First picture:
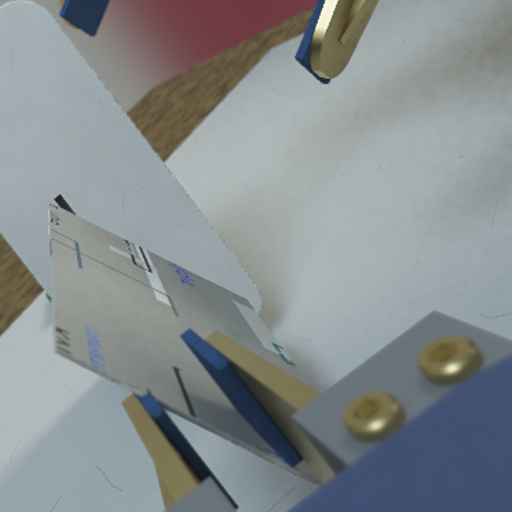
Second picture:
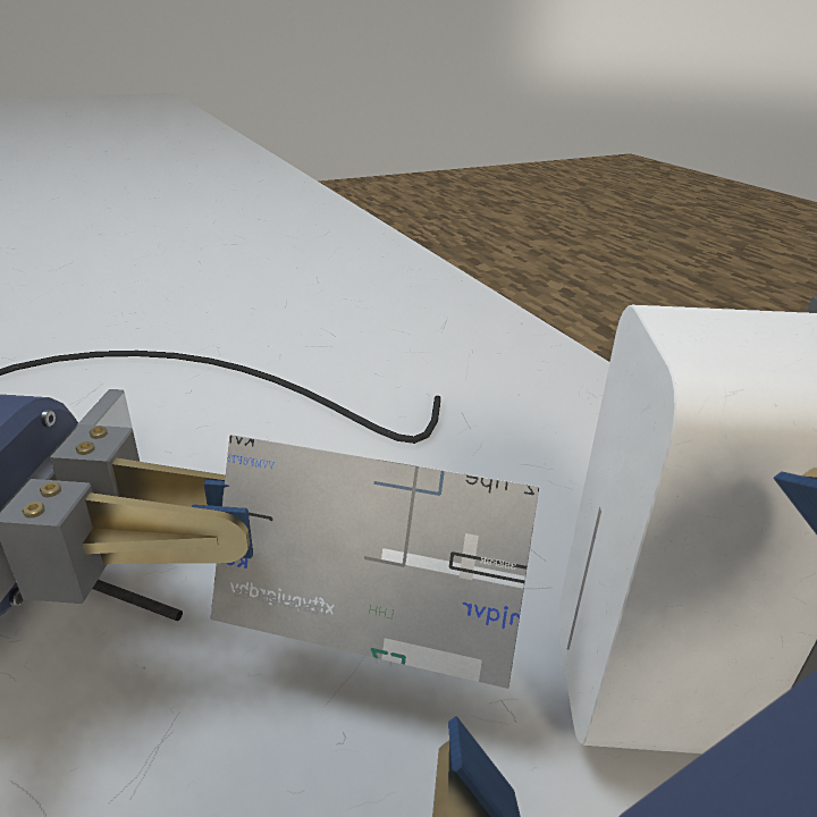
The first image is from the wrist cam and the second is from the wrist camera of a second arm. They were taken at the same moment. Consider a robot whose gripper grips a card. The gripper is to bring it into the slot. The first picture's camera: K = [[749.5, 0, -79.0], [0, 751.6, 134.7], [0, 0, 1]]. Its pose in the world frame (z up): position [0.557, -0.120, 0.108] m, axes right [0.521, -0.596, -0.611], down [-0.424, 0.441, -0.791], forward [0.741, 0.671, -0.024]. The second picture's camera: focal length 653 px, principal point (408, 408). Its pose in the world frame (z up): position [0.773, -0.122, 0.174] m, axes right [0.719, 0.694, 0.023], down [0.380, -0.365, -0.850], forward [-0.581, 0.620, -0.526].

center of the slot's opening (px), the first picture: (118, 276)
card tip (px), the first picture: (146, 251)
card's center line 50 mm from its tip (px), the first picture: (183, 333)
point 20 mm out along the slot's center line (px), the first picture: (138, 294)
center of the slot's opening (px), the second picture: (582, 586)
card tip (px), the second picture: (523, 589)
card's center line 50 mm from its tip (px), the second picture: (340, 552)
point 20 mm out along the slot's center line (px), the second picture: (508, 582)
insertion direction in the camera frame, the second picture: [1.00, 0.05, -0.04]
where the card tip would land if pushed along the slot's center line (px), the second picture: (591, 593)
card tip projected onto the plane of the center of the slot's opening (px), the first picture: (127, 239)

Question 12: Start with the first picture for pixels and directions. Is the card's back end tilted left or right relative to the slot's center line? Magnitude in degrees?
left, 8 degrees

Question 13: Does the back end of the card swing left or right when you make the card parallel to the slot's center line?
right

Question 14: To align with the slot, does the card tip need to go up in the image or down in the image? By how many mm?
down, 10.1 mm

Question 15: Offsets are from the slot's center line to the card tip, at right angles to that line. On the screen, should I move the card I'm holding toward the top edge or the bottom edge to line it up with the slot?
bottom

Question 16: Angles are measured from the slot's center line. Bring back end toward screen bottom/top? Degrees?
Toward screen top, 7°

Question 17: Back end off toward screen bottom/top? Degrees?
Toward screen bottom, 7°

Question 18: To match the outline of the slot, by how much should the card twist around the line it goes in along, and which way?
Clockwise, 27°.

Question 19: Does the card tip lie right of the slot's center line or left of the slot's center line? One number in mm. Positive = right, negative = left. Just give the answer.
2.6

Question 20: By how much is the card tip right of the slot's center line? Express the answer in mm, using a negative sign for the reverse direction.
2.6

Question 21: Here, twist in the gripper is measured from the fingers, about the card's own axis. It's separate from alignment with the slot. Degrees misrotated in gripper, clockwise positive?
-27°

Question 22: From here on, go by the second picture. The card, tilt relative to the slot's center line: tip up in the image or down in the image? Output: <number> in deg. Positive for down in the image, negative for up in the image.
8

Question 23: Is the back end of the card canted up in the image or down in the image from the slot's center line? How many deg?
up, 8 degrees
